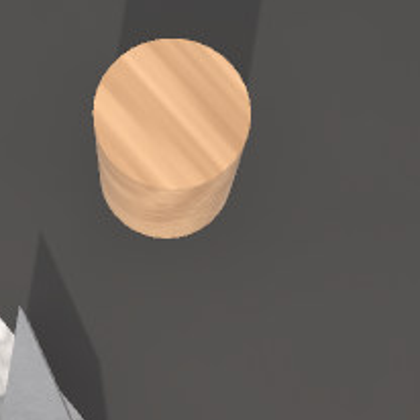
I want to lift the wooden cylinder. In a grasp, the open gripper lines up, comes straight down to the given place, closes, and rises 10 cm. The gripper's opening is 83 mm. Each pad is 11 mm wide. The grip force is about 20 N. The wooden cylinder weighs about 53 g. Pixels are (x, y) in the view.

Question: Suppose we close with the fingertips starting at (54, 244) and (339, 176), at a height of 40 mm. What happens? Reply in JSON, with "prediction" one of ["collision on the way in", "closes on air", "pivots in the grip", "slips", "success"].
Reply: {"prediction": "slips"}
